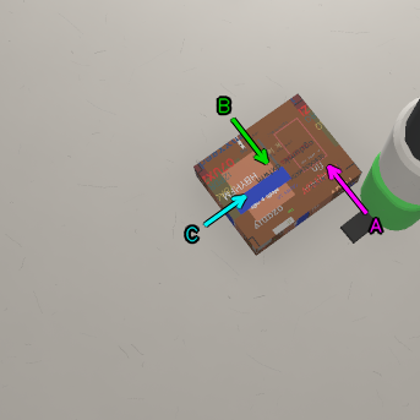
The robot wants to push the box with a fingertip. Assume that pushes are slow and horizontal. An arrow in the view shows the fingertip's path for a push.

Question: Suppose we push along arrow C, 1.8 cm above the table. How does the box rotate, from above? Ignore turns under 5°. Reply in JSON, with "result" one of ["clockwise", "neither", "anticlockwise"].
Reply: {"result": "neither"}
